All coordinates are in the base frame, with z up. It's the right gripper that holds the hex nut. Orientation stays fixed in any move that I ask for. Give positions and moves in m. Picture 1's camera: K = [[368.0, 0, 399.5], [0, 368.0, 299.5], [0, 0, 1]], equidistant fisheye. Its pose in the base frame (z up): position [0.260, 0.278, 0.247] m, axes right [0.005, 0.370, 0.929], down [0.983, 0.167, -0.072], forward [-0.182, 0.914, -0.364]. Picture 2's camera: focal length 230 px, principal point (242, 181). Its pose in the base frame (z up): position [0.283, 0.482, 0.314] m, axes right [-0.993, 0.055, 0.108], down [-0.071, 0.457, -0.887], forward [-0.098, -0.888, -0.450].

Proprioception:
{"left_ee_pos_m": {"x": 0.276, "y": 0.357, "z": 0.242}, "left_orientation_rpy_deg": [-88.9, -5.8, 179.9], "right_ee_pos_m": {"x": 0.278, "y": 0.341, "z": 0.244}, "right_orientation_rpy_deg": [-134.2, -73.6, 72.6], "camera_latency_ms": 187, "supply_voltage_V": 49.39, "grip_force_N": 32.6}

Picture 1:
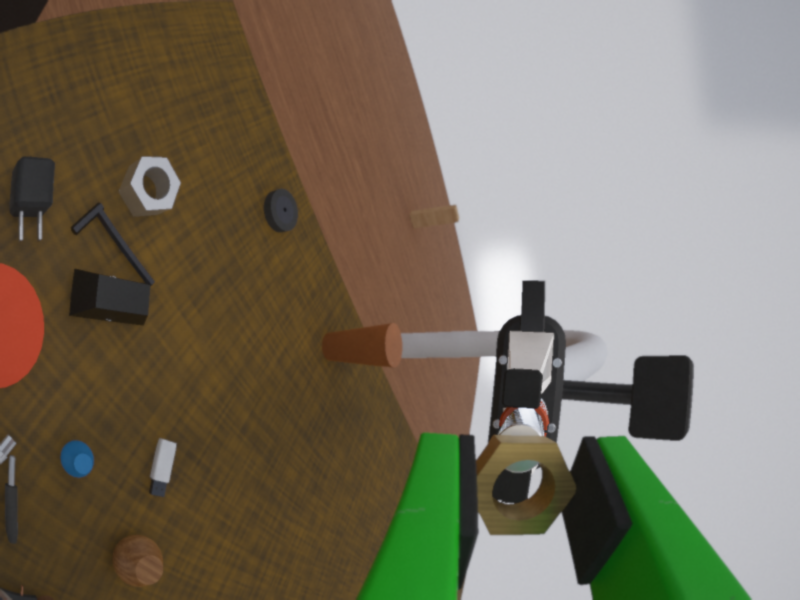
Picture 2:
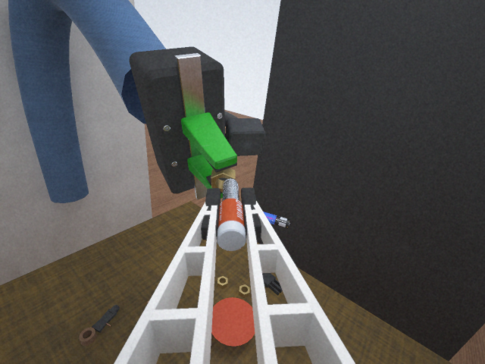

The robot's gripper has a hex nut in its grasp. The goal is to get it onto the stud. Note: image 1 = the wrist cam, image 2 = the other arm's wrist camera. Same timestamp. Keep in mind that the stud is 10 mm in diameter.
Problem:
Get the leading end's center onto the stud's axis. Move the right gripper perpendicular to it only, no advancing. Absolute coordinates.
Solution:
{"x": 0.273, "y": 0.341, "z": 0.245}
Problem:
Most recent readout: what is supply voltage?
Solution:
49.39 V
